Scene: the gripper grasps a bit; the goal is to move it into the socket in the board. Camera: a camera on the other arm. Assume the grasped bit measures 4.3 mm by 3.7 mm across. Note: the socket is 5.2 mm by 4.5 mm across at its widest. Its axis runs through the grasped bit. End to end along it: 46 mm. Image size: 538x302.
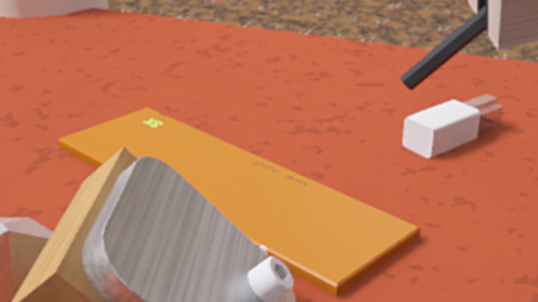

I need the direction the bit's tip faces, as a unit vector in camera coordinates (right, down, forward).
[-0.74, 0.57, 0.37]
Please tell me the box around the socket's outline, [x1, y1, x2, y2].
[274, 263, 288, 281]
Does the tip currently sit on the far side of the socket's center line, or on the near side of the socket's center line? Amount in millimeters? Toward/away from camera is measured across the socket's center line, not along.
far side, 23 mm
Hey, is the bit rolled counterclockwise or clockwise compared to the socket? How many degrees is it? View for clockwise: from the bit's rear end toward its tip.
Unclear from this view: somewhere between 16.0 degrees clockwise and 23.0 degrees counterclockwise. I'd look again from closer, or from another side.
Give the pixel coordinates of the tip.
(405, 84)
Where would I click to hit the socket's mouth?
(281, 272)
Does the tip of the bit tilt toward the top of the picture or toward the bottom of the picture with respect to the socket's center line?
down
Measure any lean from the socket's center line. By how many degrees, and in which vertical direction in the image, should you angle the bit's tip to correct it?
2.4° up
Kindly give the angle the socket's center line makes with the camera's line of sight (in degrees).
64.4 degrees
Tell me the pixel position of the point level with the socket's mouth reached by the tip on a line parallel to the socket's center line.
(268, 188)
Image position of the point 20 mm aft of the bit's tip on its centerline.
(473, 27)
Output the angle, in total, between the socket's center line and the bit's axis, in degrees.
2.8 degrees
